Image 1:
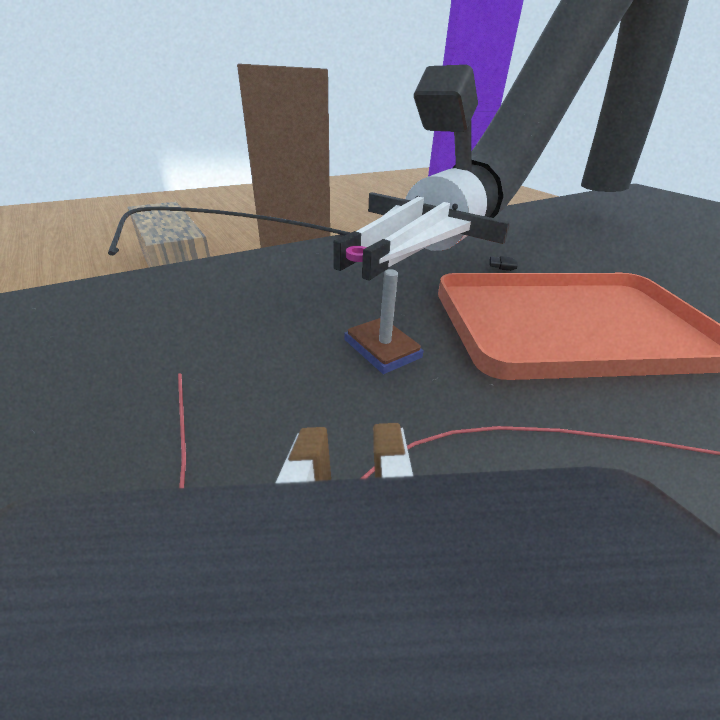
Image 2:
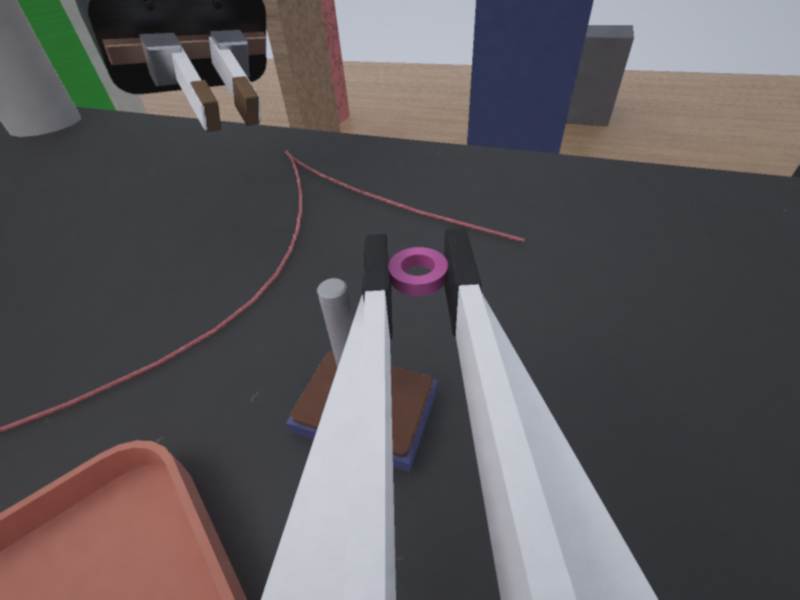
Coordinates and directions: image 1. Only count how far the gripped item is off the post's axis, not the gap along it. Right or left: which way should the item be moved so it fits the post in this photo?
right

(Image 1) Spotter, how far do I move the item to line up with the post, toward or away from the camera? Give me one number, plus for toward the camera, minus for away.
+13.9 mm

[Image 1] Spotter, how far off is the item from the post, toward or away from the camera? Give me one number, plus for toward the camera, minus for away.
-13.9 mm
